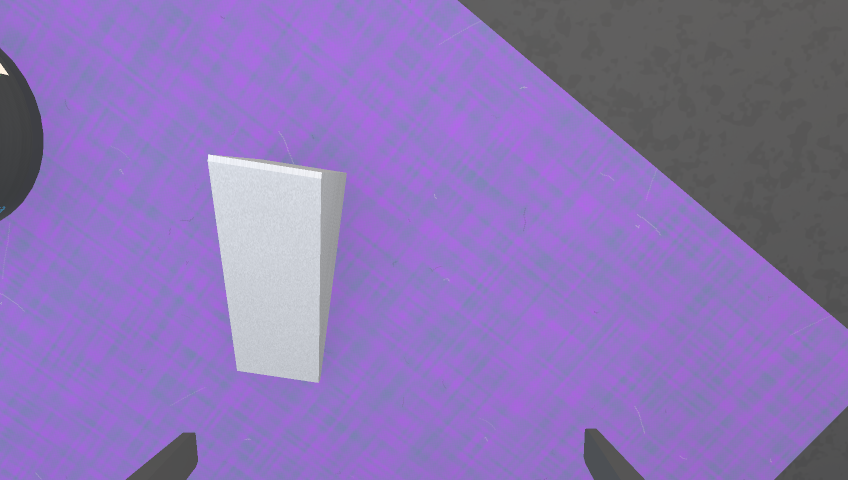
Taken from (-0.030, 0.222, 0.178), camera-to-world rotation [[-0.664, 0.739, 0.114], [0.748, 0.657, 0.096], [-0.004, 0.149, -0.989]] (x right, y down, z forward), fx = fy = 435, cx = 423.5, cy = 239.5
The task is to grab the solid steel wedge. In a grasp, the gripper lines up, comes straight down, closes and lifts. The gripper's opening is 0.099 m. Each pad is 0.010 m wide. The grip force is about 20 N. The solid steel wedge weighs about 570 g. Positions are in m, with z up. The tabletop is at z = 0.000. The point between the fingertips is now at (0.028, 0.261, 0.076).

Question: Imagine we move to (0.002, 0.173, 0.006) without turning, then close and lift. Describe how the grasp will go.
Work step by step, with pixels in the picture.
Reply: Open fingertips: (151, 153) and (406, 149)
Their height above the table: 0.006 m
Way in: clear.
The fingers overlap it by 0.037 m from their tips.
They meet a corner or a slope.
That's too steep for friction to hold.
Answer: It slips out as the fingers close.
